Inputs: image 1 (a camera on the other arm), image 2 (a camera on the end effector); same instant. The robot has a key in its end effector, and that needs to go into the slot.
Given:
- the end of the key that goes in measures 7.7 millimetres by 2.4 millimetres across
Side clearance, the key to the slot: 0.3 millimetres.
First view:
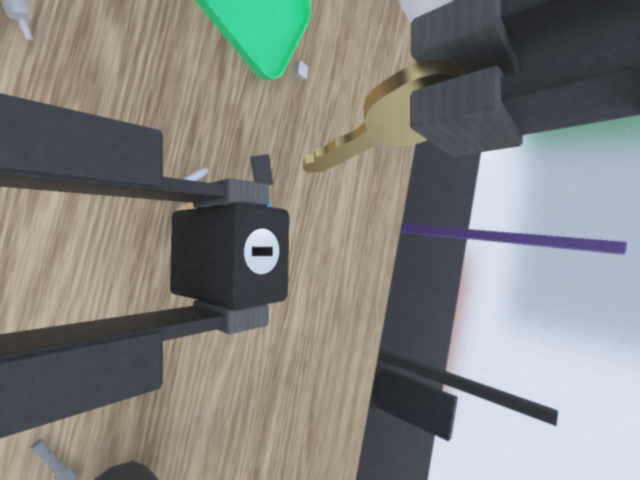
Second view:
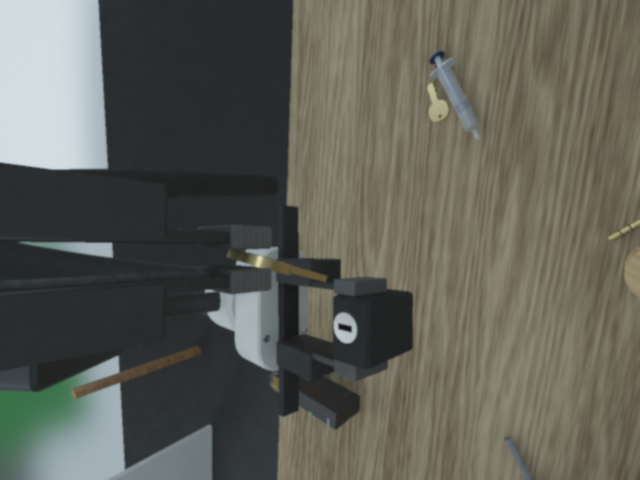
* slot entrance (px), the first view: (262, 251)
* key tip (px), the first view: (305, 167)
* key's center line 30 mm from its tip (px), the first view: (402, 116)
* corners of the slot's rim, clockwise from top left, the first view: (251, 246), (272, 246), (272, 256), (251, 256)
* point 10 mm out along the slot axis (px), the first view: (285, 252)
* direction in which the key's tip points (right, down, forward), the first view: [-0.75, 0.24, 0.62]
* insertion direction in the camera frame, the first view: [-0.77, 0.00, 0.63]
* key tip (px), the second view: (324, 278)
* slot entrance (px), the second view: (345, 327)
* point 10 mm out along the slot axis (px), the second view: (330, 331)
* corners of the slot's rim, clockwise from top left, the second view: (338, 322), (352, 326), (352, 332), (338, 329)
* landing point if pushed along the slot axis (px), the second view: (348, 276)
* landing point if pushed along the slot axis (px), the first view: (267, 174)
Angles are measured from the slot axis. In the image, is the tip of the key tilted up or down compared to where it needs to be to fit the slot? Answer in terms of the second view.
down
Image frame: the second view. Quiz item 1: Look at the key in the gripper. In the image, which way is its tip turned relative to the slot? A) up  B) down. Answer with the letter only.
B
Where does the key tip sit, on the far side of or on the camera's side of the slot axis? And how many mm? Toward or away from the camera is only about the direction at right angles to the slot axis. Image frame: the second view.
camera's side, 7.8 mm
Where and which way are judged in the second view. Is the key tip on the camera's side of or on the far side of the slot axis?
camera's side
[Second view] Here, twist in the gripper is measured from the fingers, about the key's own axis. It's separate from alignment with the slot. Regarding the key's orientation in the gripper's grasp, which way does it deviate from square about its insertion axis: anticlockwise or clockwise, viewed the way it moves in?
Clockwise
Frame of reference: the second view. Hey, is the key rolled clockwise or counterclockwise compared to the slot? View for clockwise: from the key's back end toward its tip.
clockwise
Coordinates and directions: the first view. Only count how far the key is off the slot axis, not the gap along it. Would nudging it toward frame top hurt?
Yes
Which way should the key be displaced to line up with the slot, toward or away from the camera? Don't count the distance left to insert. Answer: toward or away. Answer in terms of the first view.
toward
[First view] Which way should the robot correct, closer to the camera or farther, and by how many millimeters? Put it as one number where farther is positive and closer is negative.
-5.0 mm
